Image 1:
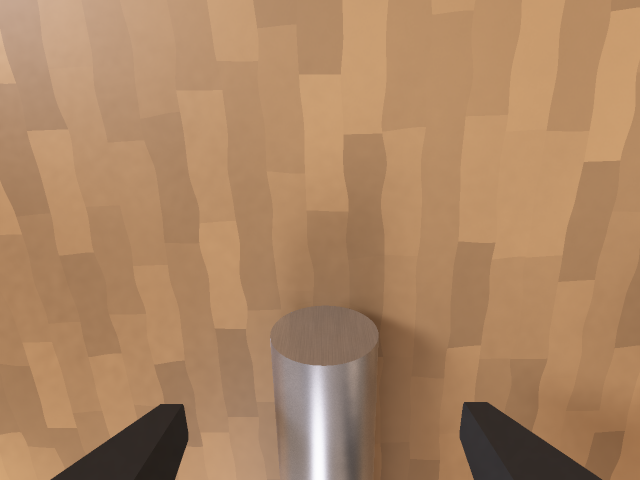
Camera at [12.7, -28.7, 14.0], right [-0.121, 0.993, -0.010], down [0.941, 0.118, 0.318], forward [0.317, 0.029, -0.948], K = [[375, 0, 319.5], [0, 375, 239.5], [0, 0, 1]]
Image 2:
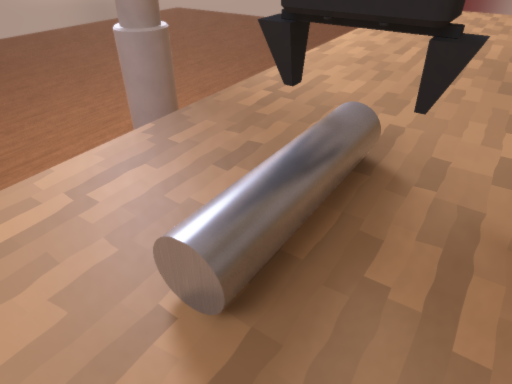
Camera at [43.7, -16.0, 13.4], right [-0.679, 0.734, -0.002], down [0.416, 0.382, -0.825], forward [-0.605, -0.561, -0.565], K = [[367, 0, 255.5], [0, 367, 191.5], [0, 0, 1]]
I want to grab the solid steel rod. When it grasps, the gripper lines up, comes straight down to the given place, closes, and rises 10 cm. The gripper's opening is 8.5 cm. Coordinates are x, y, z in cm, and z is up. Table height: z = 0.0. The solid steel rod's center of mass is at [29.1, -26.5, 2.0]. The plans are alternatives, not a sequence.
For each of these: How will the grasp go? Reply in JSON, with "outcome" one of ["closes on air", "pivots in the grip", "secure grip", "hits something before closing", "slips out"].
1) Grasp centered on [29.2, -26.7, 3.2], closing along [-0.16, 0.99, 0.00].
{"outcome": "slips out"}
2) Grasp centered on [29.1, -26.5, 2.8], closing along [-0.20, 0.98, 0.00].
{"outcome": "slips out"}
